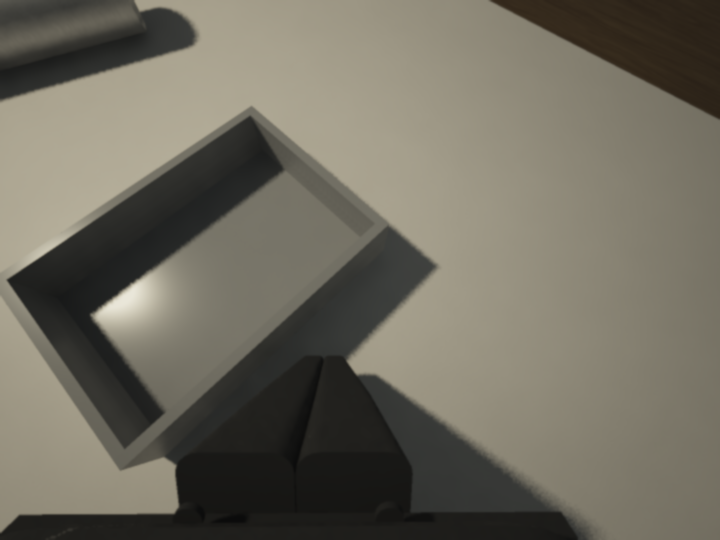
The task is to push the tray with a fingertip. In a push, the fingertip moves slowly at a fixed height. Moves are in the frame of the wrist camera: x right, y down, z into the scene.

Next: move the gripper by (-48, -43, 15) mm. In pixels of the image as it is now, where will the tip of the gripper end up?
(214, 262)

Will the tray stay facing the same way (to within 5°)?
Yes

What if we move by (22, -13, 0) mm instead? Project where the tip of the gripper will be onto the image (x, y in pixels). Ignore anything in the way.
(382, 342)

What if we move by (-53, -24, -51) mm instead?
(66, 338)

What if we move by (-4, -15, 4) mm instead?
(314, 333)
